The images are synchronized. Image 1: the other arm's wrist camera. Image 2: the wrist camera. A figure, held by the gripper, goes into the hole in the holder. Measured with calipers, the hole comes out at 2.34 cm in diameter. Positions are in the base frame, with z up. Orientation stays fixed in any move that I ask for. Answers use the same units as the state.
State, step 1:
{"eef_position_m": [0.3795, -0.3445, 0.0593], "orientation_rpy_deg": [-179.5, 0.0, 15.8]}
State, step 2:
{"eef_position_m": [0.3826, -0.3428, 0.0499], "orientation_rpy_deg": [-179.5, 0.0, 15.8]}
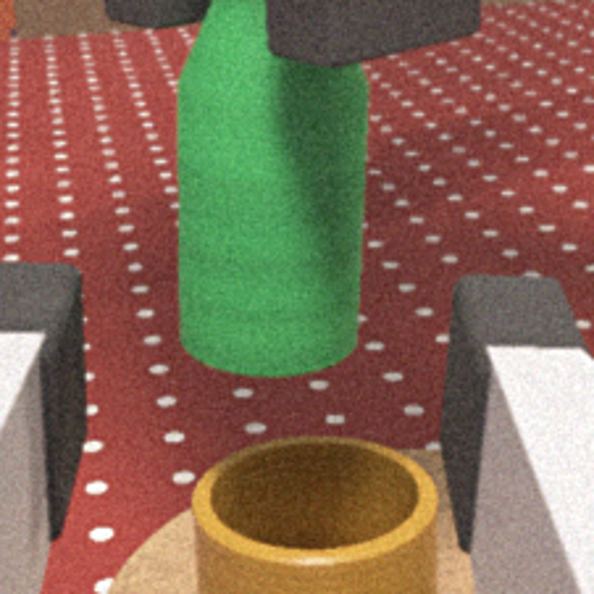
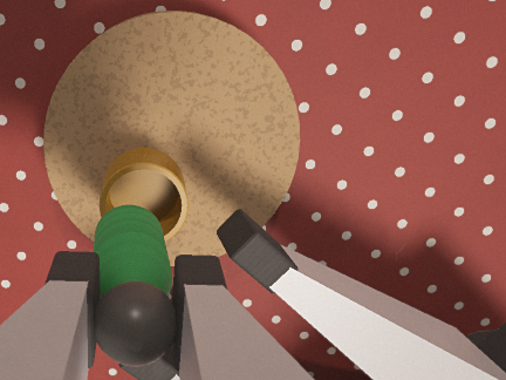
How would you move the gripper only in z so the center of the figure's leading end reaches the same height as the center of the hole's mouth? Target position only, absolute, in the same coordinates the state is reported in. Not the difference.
[0.3826, -0.3428, 0.0318]
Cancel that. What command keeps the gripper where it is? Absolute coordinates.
[0.3826, -0.3428, 0.0499]
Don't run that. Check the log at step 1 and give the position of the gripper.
[0.3795, -0.3445, 0.0593]
